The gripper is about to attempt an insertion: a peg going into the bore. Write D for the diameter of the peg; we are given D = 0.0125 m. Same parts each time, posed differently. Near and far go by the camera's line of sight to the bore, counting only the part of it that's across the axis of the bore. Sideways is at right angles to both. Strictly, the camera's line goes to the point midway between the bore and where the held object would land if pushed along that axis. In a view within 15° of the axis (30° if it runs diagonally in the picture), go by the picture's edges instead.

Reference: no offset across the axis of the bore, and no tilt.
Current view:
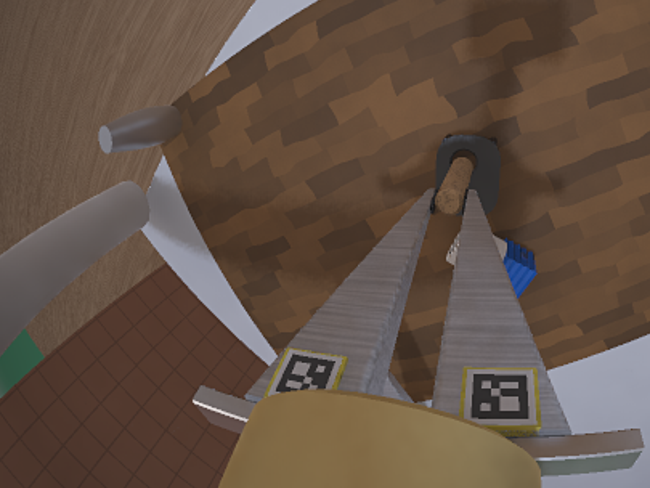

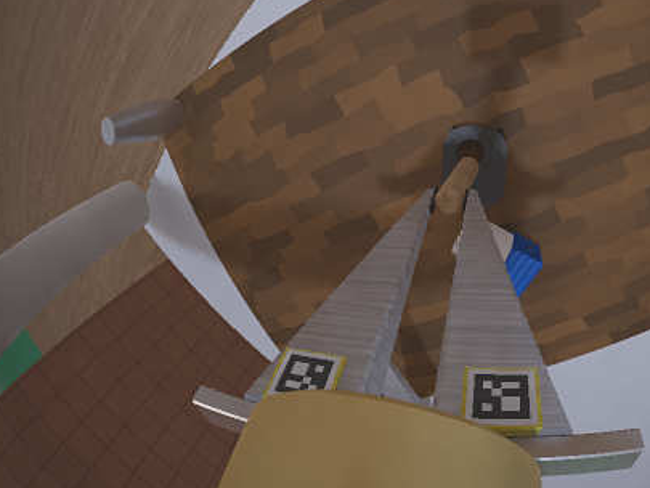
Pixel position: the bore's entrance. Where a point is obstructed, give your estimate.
[470, 153]
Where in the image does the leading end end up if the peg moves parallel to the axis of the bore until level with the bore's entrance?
[470, 162]
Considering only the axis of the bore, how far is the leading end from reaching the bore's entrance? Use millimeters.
Hard to tell from nearly end-on: roughly 7 to 31 mm. A side view would settle it.

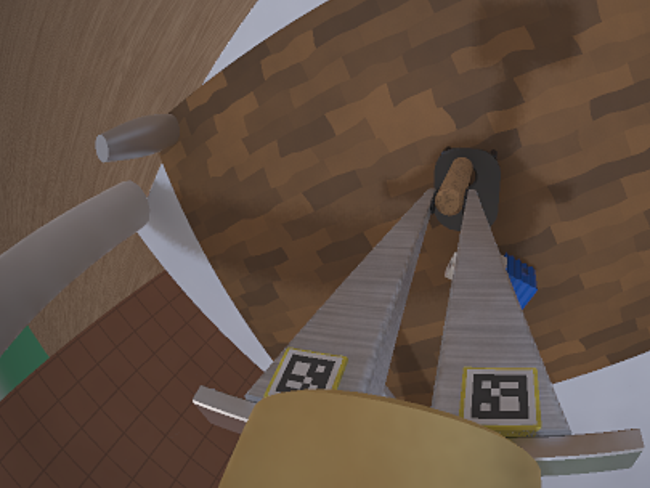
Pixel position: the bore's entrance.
[462, 176]
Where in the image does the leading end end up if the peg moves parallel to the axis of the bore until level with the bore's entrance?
[462, 166]
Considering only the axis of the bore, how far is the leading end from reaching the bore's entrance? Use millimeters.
Hard to tell at this size: roughly 0 to 21 mm. A closer look would help.

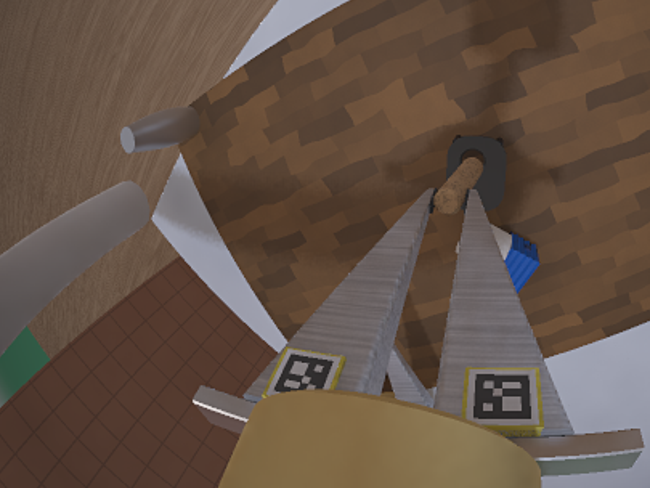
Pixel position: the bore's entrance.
[472, 161]
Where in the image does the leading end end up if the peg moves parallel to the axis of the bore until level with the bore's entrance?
[476, 155]
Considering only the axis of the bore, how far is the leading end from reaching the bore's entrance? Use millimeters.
Hard to tell at this size: roughly 25 to 52 mm. A closer look would help.

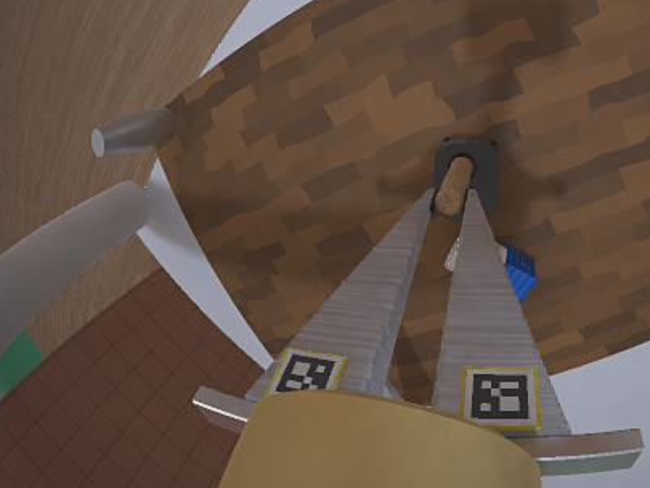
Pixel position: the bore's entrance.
[462, 167]
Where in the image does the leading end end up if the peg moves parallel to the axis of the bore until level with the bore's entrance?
[462, 165]
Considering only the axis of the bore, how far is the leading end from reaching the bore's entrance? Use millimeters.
Hard to tell at this size: roughly 0 to 23 mm. A closer look would help.

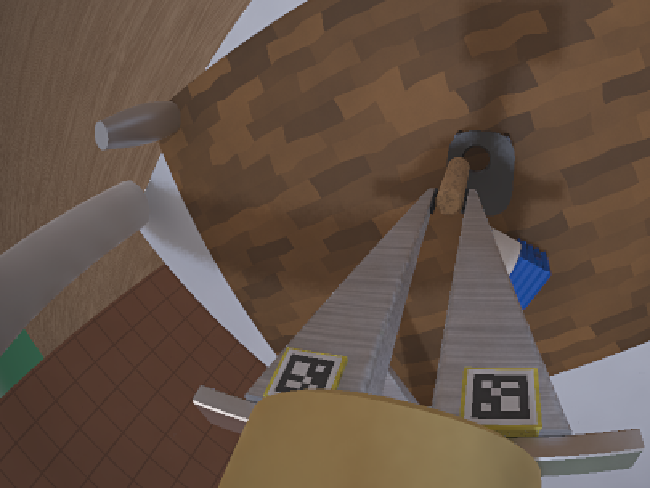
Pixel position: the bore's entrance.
[476, 159]
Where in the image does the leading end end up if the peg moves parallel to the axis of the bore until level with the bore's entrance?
[459, 166]
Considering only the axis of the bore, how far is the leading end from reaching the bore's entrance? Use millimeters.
Hard to tell from nearly end-on: roughly 0 to 21 mm. A side view would settle it.

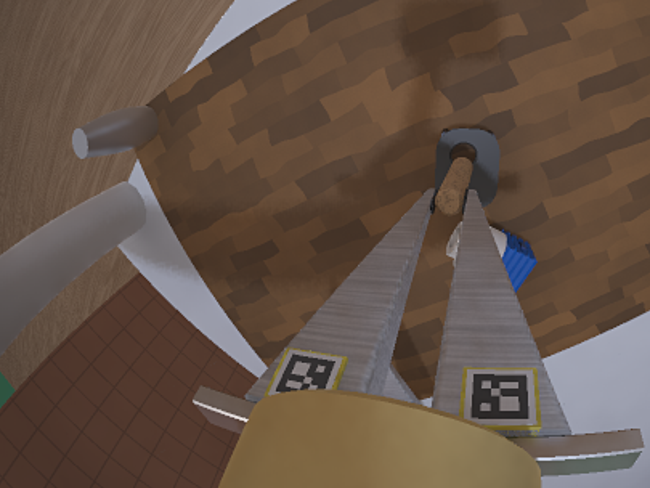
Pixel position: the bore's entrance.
[463, 155]
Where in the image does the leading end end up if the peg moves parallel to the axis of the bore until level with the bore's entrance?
[461, 161]
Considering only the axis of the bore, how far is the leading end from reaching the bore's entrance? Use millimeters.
Hard to tell from nearly end-on: roughly 8 to 33 mm. A side view would settle it.

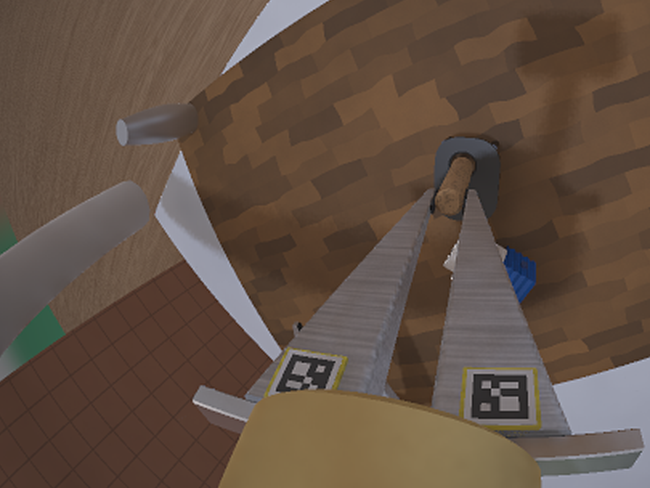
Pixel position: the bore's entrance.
[462, 165]
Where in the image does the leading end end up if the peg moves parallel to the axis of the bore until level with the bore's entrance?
[463, 165]
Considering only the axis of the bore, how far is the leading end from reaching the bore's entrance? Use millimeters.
Hard to tell at this size: roughly 0 to 23 mm. A closer look would help.
